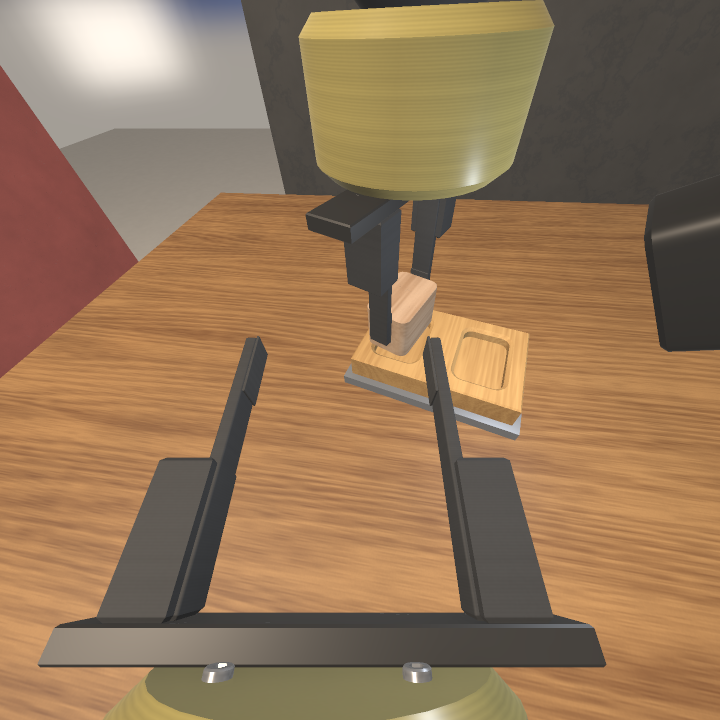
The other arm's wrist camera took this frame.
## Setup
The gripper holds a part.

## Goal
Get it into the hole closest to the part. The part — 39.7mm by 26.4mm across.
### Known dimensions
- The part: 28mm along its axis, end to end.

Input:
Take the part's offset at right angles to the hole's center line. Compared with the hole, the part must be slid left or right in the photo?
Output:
Right
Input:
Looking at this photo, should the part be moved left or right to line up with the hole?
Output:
It should be moved right.
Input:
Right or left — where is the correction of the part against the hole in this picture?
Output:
Right
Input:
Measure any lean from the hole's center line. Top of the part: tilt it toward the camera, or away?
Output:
Away
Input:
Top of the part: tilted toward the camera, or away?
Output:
Toward
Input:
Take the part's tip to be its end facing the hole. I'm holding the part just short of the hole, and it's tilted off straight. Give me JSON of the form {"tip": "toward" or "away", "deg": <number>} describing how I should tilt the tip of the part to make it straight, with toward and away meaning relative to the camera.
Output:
{"tip": "toward", "deg": 2.1}
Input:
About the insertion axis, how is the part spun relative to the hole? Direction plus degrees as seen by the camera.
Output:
CW 11.0°
